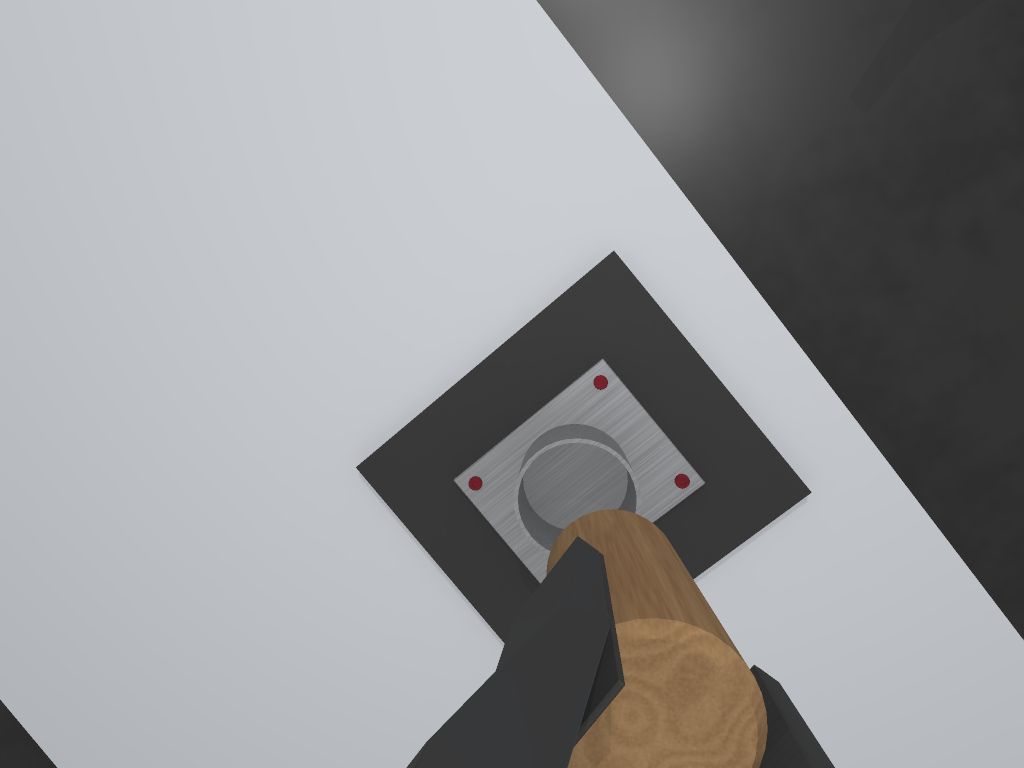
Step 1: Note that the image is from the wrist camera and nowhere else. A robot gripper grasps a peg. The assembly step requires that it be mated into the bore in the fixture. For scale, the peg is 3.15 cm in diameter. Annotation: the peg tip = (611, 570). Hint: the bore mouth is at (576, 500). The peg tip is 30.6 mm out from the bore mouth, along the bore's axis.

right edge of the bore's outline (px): (636, 493)
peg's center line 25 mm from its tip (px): (623, 614)
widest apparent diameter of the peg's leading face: 113 px
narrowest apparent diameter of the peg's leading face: 109 px
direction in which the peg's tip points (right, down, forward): [0.06, -0.06, 1.00]
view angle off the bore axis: 16°
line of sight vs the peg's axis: 21°
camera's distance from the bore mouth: 18.2 cm
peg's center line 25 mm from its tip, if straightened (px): (621, 619)
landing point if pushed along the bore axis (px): (603, 529)
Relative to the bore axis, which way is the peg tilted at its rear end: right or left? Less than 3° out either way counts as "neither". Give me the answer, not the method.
neither
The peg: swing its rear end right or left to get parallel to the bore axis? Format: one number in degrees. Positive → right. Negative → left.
-1
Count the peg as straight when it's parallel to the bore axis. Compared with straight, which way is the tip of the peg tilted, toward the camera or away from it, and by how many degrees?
Away from the camera, 2°
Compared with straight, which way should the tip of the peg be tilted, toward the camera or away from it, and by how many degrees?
Toward the camera, 2°
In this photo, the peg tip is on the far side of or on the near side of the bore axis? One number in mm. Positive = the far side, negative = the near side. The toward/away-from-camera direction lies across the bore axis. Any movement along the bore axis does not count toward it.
9.4
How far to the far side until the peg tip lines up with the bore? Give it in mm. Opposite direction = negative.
-9.4
